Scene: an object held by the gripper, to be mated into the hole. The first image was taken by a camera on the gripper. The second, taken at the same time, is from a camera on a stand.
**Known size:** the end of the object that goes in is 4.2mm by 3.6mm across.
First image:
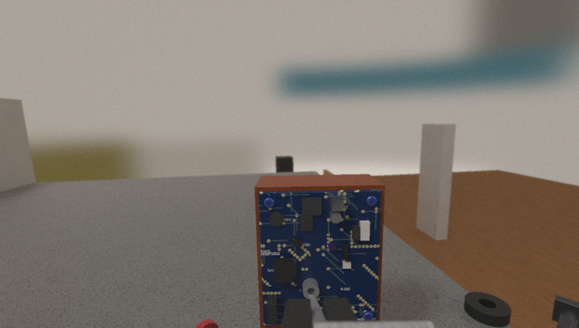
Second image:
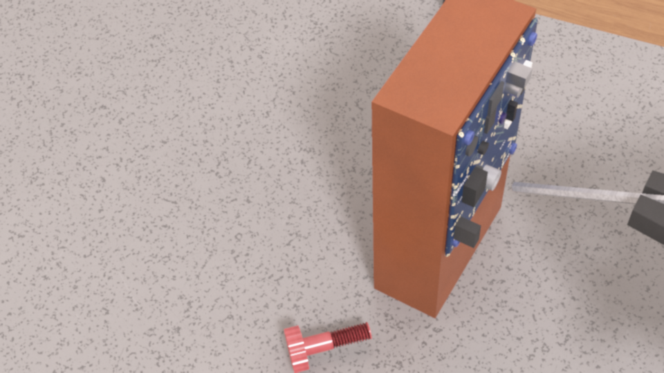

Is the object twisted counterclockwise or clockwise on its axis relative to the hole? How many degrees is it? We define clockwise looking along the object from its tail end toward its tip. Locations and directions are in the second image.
Unclear from this view: somewhere between 17.0 degrees clockwise and 15.0 degrees counterclockwise. A closer look or another angle would help.
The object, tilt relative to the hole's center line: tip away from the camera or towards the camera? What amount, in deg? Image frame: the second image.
Away, 25.5 degrees
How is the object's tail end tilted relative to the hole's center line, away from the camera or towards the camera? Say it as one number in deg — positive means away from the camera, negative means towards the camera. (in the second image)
-25.5
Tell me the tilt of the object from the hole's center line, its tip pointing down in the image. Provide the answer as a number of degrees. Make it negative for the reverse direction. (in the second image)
+14.9
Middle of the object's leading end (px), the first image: (312, 299)
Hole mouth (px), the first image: (311, 291)
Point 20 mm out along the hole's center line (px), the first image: (314, 318)
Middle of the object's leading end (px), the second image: (514, 186)
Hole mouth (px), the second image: (496, 180)
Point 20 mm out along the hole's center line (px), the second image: (544, 201)
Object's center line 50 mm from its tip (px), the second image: (634, 198)
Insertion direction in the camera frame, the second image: [-0.86, -0.40, 0.32]
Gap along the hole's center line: 7 mm
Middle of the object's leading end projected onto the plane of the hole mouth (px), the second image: (496, 179)
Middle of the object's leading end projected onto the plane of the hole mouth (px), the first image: (311, 290)
